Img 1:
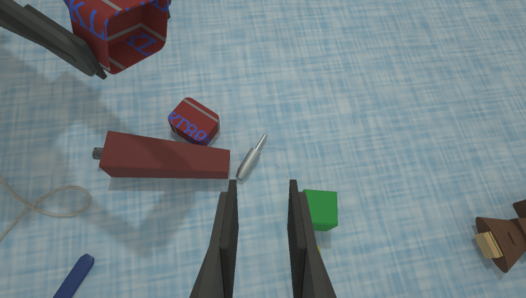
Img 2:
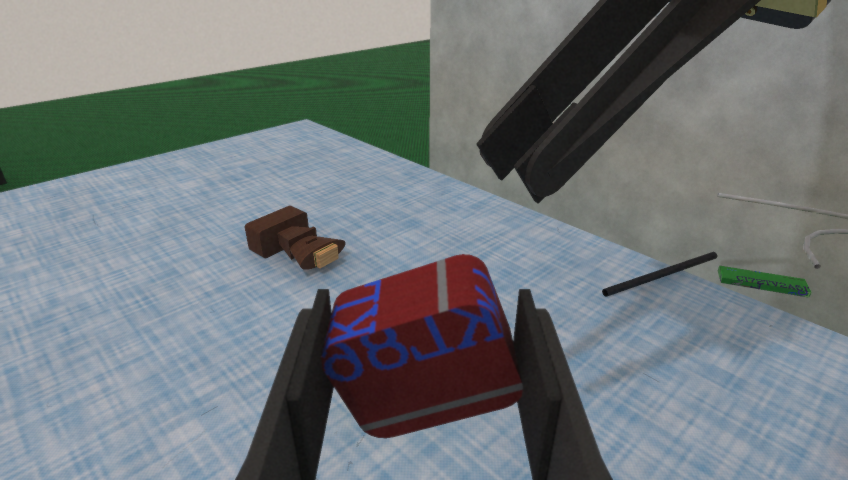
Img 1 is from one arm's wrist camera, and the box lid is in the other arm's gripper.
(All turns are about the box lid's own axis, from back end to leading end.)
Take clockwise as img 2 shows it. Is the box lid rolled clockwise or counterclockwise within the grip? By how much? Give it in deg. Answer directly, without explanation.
Counterclockwise, 21 degrees
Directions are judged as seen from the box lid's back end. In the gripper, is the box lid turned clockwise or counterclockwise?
Counterclockwise
